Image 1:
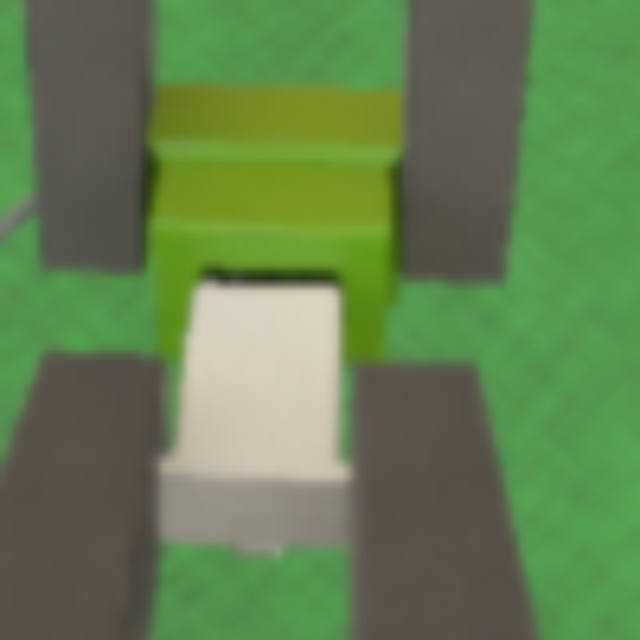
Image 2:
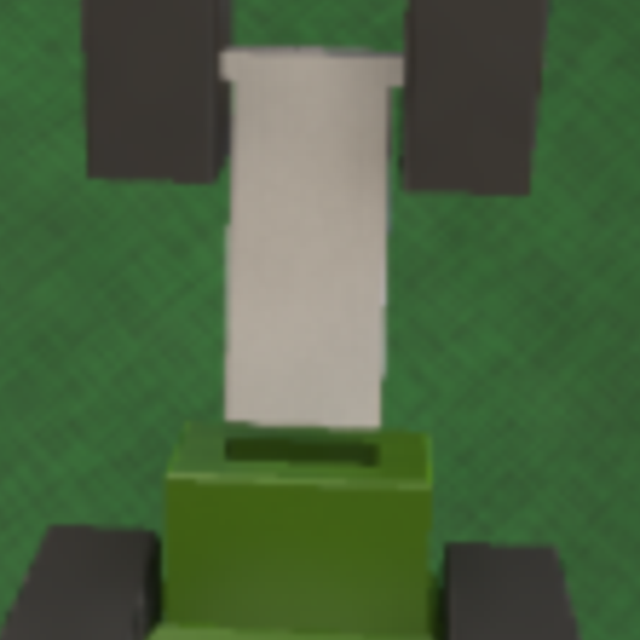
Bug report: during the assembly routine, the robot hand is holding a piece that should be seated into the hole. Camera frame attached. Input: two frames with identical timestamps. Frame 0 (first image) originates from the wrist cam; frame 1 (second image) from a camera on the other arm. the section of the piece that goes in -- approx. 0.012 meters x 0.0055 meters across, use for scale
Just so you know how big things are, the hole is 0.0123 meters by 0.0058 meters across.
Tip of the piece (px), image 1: (268, 314)
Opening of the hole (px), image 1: (269, 298)
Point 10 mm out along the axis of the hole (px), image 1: (265, 358)
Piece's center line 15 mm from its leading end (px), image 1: (261, 409)
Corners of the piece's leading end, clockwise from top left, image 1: (196, 283), (340, 288), (339, 344), (197, 340)
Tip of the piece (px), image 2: (303, 417)
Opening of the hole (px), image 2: (302, 451)
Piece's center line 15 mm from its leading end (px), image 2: (309, 231)
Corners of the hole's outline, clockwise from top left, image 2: (227, 436), (380, 443), (380, 466), (221, 459)
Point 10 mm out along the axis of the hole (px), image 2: (306, 329)
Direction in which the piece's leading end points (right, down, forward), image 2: [-0.04, 0.99, 0.11]
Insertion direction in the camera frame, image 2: [-0.04, 0.99, 0.11]
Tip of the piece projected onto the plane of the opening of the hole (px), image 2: (302, 451)
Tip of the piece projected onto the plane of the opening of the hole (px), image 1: (269, 298)
